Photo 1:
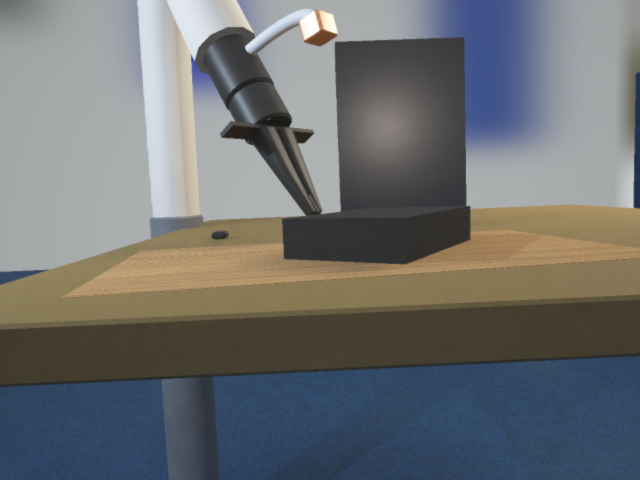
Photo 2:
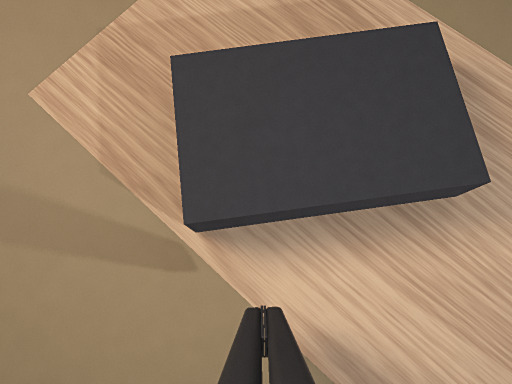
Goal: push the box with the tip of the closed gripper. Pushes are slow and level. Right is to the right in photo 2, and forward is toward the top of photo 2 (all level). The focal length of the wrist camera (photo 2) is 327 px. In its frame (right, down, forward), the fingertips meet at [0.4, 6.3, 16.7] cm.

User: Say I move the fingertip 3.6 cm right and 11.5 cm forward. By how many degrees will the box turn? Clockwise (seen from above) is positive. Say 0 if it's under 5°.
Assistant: 0

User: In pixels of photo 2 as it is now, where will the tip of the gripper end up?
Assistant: [323, 109]

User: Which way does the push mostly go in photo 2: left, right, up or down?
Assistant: up

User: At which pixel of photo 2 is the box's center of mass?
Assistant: [315, 127]
